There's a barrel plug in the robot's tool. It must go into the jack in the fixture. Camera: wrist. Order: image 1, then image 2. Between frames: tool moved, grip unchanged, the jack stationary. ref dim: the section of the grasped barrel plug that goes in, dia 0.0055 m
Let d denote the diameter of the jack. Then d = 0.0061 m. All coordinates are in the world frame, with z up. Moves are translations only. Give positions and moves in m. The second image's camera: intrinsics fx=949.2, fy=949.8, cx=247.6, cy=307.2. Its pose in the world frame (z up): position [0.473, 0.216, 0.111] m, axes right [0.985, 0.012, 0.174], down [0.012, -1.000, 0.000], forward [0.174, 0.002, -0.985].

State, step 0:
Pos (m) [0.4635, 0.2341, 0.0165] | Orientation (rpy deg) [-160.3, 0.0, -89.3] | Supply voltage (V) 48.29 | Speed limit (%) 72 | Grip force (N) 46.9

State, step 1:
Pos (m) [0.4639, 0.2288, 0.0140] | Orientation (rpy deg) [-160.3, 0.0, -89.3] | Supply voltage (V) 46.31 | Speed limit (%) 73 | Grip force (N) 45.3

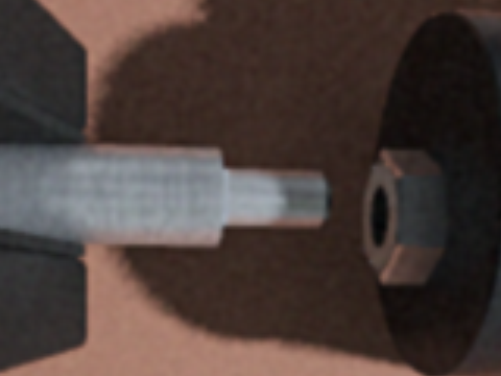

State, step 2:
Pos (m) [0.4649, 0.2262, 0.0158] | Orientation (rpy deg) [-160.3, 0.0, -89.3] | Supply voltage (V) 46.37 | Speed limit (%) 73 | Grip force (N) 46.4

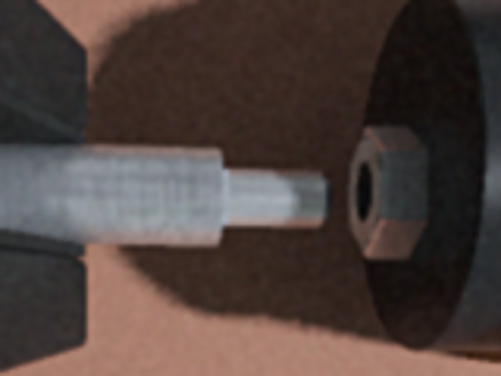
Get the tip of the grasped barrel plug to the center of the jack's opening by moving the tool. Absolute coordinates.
[0.4688, 0.2271, 0.0155]
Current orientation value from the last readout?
[-160.3, 0.0, -89.3]
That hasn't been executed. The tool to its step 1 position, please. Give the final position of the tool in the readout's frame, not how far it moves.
[0.4639, 0.2288, 0.0140]
